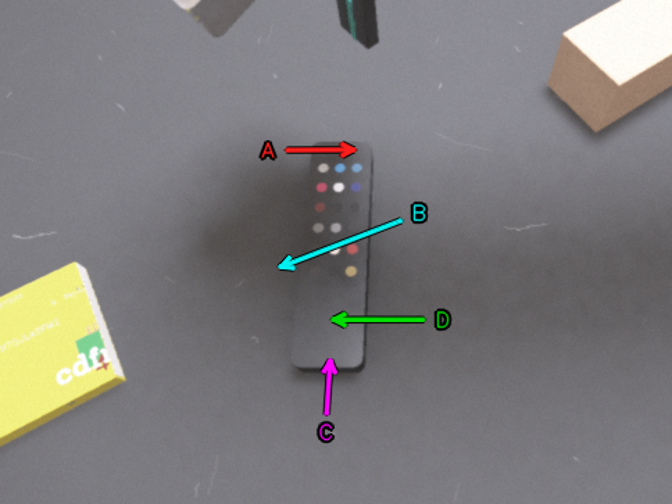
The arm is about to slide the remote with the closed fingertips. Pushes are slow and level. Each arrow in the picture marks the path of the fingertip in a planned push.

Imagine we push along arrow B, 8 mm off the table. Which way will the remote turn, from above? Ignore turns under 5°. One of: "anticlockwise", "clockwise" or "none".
anticlockwise
